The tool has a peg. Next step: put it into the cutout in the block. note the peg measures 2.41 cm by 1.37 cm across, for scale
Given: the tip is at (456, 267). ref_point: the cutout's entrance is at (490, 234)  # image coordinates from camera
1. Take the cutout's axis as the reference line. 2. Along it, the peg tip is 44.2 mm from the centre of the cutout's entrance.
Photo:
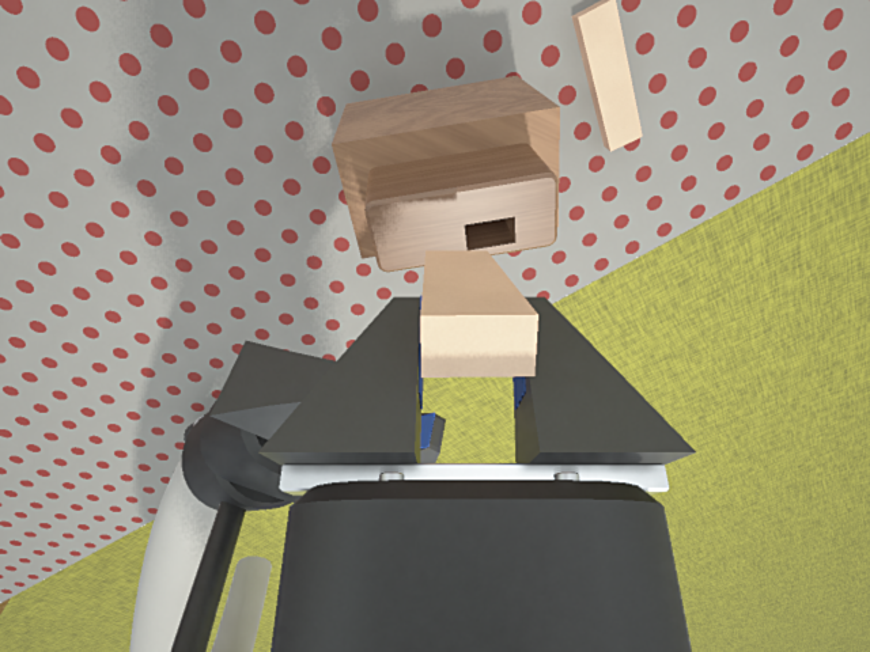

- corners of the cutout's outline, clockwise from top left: (464, 224), (514, 216), (515, 242), (466, 250)
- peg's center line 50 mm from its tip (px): (464, 298)
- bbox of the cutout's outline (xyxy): [464, 216, 515, 250]
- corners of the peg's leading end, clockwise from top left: (425, 250), (487, 250), (486, 284), (426, 285)
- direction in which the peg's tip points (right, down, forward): [-0.02, -0.29, 0.96]
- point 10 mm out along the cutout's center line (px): (494, 243)
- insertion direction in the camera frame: [-0.09, -0.58, 0.81]
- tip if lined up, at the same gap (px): (509, 280)
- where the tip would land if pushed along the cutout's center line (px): (445, 222)
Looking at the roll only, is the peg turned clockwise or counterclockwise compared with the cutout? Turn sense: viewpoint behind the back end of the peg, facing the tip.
clockwise
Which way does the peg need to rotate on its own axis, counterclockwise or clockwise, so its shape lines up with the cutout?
counterclockwise
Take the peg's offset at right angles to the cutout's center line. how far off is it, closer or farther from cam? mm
closer, 13.4 mm
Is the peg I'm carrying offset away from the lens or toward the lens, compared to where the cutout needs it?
It's offset toward the lens.
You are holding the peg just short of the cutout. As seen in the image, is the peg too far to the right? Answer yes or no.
No
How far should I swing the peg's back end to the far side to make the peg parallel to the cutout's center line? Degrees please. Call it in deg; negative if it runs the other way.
19
